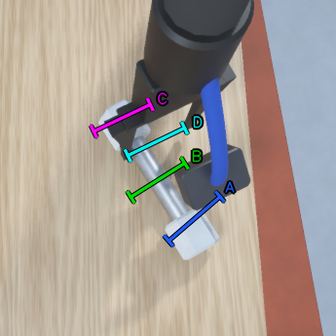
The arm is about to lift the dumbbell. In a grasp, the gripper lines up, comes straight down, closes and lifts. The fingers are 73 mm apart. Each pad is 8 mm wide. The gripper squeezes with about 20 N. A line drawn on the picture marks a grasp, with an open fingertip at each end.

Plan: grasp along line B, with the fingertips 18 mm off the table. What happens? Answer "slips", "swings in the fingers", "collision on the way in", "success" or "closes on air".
success
